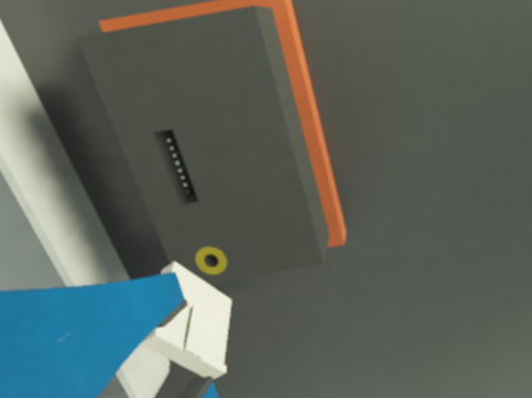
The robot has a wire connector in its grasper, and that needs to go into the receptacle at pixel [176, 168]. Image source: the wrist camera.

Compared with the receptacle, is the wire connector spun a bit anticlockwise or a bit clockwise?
anticlockwise

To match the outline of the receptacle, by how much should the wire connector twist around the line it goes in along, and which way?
Clockwise, 24.3°.

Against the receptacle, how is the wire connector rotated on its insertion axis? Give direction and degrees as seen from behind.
Anticlockwise 24.3°

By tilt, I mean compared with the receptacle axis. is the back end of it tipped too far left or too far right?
right

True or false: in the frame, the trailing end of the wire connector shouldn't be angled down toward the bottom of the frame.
True

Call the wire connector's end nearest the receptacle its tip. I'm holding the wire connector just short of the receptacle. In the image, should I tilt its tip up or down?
Down

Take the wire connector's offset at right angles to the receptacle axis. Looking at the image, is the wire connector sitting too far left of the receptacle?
No

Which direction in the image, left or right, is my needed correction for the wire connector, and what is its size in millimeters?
Left, 4.5 mm

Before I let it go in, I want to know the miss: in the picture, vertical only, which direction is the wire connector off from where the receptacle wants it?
Down

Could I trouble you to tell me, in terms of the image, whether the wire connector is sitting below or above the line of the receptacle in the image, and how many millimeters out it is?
Below, 27.8 mm

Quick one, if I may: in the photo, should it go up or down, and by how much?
Up, 27.8 mm

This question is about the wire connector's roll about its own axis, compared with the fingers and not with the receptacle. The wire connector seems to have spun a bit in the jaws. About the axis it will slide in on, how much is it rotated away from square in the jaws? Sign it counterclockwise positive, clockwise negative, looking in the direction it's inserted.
24.6°

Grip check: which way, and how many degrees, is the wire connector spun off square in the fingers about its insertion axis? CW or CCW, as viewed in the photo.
CCW 24.6°
